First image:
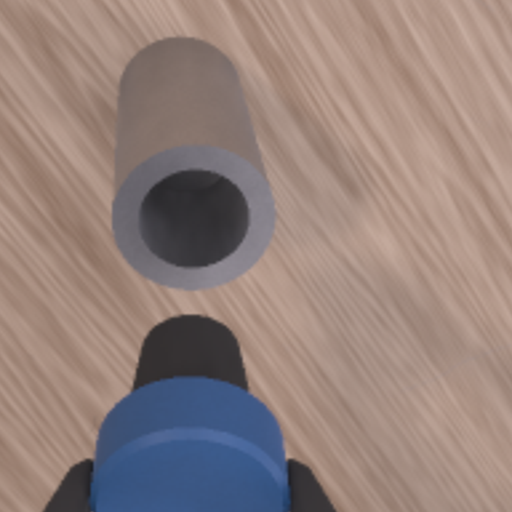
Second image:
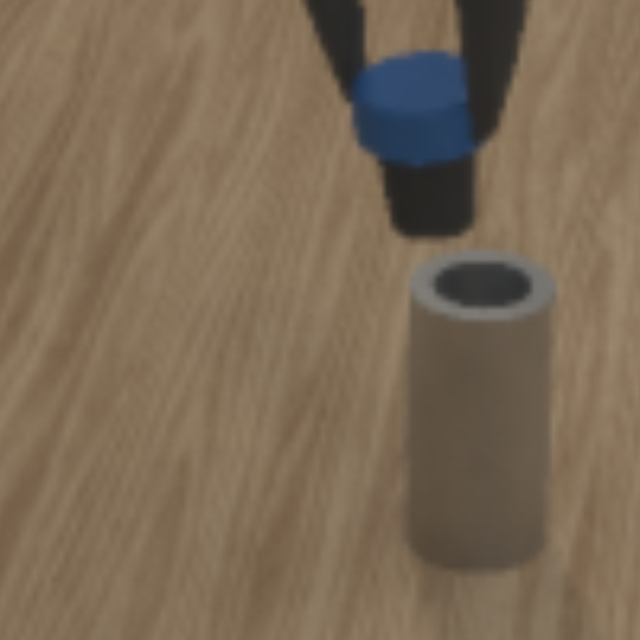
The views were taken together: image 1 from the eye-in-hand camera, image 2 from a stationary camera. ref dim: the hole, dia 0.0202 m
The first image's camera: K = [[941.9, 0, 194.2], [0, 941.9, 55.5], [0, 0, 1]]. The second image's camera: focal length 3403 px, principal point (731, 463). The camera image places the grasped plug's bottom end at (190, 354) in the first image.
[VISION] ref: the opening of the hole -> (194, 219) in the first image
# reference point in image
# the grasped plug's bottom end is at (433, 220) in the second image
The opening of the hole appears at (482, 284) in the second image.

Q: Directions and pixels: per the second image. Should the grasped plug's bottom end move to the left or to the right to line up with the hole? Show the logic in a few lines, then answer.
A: Leading end at (433, 220), hole at (482, 284)
Gap along the axis ≈ 19.6 mm
Pushed straight in, it lands at (432, 308)
Its miss has a component of 49.6 px to the left
Scale that way ≈ 5.0 px/mm
Offset = 49.6 / 5.0 = 9.9 mm
Answer: right
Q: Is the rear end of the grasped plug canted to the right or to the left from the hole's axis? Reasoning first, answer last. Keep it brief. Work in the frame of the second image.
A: Leading end at (433, 220)
30 mm back along its center line: (421, 83)
If it were straight, that would be at (435, 81)
The difference has a component of 14.0 px to the left
At about 5.24 px/mm, that's 14.0 / 5.24 = 2.7 mm
Its rear end leans asin(2.7 / 30) = 5° that way, so its leading end points to the right
Answer: left
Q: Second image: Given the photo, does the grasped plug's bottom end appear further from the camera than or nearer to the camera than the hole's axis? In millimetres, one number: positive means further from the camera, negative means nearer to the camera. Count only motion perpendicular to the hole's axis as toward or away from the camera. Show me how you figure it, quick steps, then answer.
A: The second image: leading end at (433, 220), hole at (482, 284)
The first image: leading end at (190, 354), hole at (194, 219)
Let g be the gap along the axis, d the offset away from the second image's camera, and s the offset to the right in the second image
s ≈ -9.9 mm
In the second image it looks 12.2 mm out along the axis: 0.88 g + 0.48 d = 12.2
In the first image it looks 21.8 mm out along the axis: 0.49 g - 0.74 d - 0.45 s = 21.8
Solving: g = 19.6 mm, d = -10.5 mm
Answer: -10.5
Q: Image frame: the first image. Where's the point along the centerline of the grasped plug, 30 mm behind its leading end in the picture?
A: (189, 506)
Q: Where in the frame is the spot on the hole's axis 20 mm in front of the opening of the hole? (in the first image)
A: (201, 281)
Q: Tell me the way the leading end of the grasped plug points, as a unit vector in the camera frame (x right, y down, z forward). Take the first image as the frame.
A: [0.00, -0.40, 0.92]
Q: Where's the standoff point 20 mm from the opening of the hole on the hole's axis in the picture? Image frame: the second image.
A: (484, 196)
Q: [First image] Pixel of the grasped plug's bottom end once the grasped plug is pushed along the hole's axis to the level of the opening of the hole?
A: (185, 287)
